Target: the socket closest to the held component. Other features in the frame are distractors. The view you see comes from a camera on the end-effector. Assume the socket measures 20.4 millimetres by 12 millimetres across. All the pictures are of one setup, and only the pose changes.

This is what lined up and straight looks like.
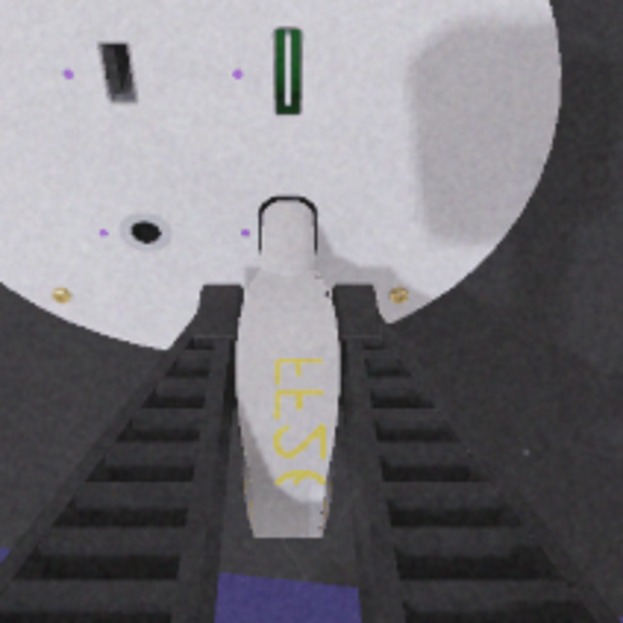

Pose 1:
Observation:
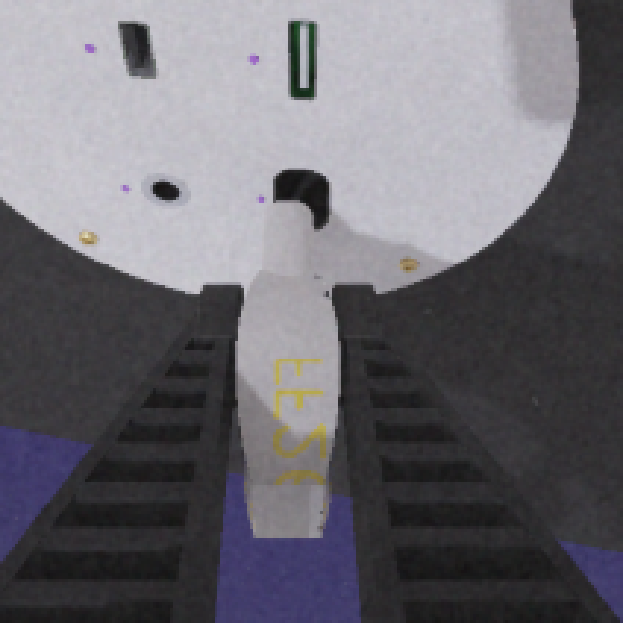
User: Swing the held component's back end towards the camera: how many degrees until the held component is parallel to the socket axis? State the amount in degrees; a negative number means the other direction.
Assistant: -9.5

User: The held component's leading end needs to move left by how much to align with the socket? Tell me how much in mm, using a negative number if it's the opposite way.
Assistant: -2

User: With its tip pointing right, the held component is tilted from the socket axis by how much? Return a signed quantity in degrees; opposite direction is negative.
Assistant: -5.5
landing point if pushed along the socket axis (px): (292, 201)

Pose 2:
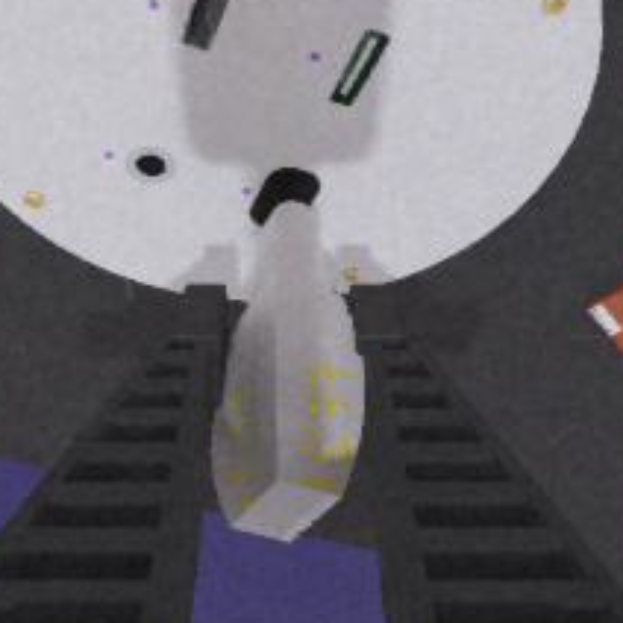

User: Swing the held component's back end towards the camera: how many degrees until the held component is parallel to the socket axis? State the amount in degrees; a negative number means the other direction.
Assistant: -7.1

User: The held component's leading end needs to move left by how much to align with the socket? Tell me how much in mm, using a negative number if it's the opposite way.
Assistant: 0

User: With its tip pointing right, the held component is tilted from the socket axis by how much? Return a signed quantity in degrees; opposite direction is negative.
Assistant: +0.7
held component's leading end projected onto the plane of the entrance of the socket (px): (284, 194)
